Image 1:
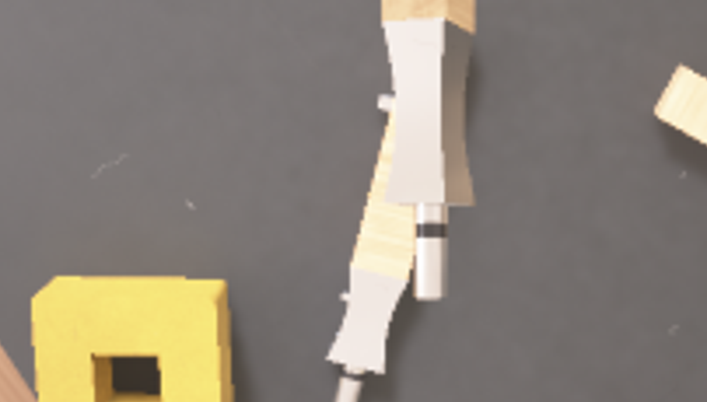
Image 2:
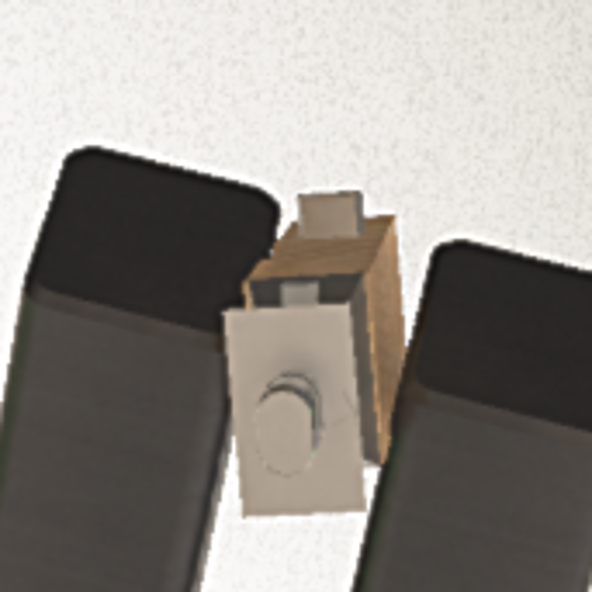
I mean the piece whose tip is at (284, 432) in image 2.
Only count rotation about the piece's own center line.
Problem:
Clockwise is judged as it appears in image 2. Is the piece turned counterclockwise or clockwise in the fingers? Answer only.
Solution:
Counterclockwise
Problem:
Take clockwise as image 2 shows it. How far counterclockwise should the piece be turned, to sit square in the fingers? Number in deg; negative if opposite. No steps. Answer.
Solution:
-18
